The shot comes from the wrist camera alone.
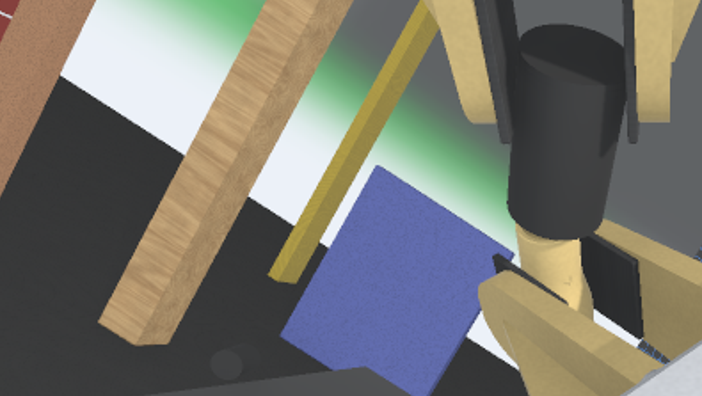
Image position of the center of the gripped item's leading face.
(555, 210)
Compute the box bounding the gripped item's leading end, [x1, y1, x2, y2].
[506, 180, 602, 241]
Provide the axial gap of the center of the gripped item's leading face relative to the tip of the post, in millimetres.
3 mm
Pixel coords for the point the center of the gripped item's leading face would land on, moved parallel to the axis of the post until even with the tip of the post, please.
(556, 225)
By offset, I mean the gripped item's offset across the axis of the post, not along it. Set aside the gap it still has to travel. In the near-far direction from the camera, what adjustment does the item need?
Move it farther from the camera.
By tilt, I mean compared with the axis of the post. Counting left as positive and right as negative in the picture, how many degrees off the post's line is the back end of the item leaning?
-10.4°
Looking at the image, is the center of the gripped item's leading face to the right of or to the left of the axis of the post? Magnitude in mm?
right, 2 mm
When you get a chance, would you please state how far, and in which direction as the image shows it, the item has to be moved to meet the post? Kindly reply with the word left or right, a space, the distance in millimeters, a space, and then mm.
left 2 mm
